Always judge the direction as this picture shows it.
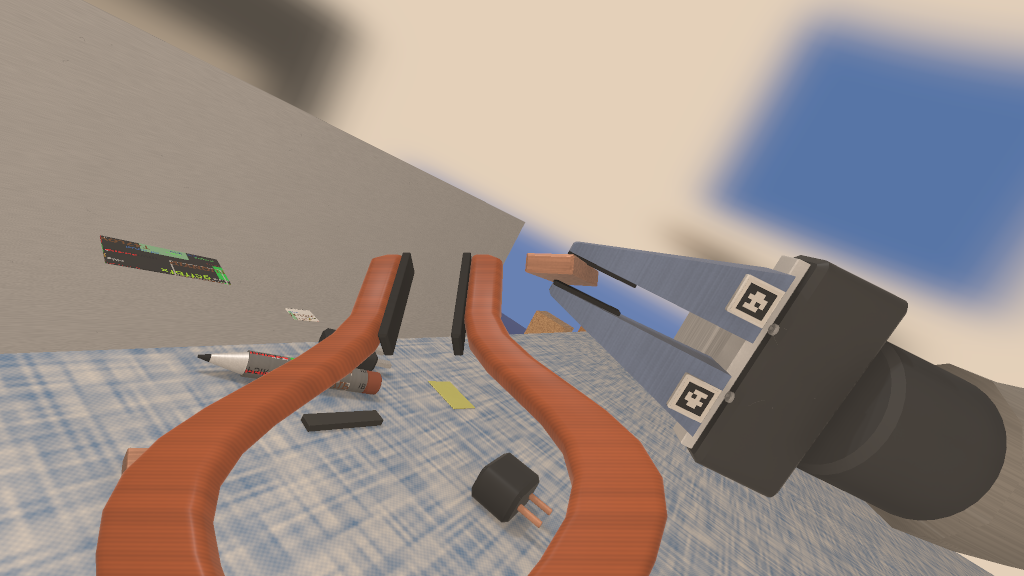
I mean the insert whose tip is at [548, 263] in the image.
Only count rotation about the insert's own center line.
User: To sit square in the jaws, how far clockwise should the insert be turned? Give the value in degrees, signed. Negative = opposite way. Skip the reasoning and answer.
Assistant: 26
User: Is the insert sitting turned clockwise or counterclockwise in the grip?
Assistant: counterclockwise
